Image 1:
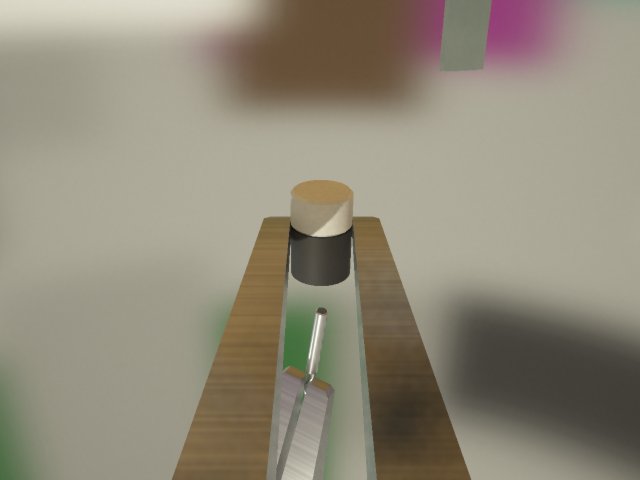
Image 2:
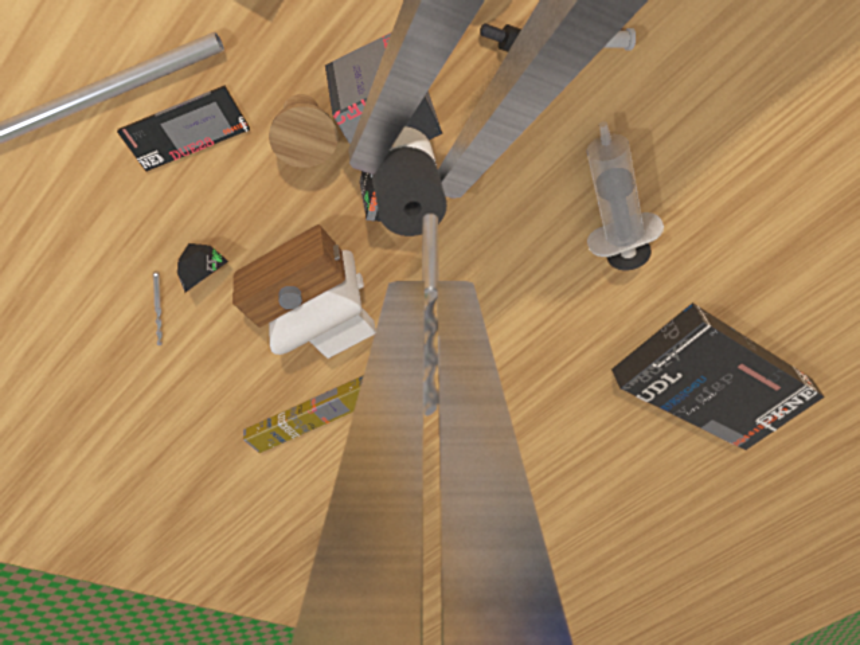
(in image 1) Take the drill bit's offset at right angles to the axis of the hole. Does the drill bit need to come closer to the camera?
No.
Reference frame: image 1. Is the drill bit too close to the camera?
Yes.
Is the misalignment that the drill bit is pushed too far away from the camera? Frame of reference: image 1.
No
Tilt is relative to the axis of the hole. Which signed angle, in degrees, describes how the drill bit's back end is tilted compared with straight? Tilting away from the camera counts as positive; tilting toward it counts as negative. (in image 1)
+6°
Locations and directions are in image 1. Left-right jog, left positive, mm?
0.7 mm
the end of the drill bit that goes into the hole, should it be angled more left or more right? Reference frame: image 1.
left
